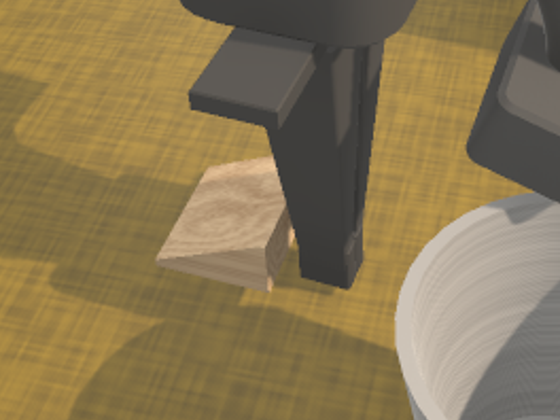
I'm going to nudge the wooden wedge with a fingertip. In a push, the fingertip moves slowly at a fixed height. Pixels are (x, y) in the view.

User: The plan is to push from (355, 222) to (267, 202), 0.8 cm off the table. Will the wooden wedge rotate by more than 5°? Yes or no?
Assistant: Yes
